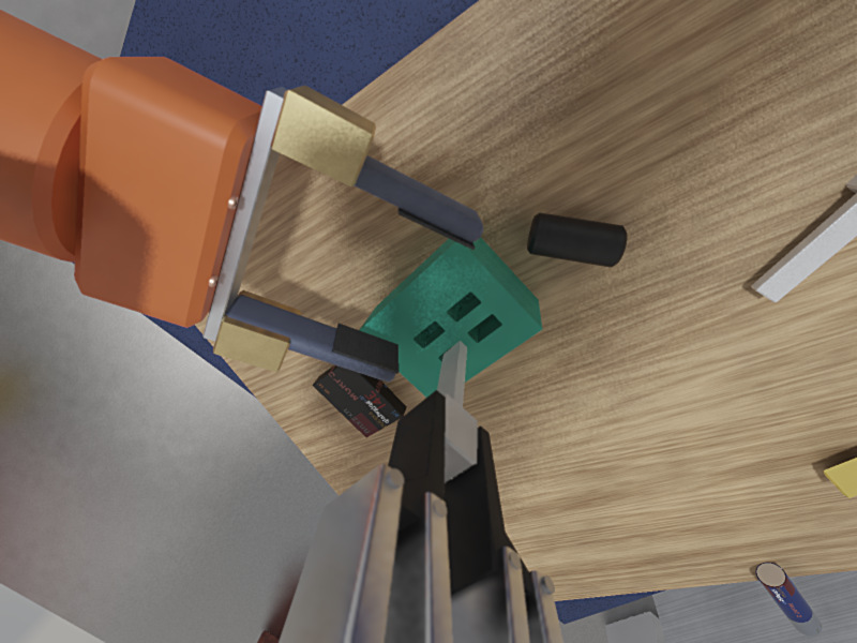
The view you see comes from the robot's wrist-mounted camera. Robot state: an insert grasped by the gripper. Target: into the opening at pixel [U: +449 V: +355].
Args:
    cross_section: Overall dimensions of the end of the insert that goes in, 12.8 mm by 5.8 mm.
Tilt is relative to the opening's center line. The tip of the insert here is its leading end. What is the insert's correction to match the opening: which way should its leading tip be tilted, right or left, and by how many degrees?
Right, 3 degrees

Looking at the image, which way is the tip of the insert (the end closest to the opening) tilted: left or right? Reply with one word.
left

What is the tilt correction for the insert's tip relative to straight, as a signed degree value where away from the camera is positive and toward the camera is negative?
-3°

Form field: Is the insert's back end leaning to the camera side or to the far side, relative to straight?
The back end leans 3° to the camera side.

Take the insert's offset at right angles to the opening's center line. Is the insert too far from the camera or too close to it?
Too close to the camera, by 8 mm.

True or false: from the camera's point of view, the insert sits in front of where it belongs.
True

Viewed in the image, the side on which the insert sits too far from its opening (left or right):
Right

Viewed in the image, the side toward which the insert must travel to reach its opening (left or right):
Left

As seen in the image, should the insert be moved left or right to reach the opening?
Left
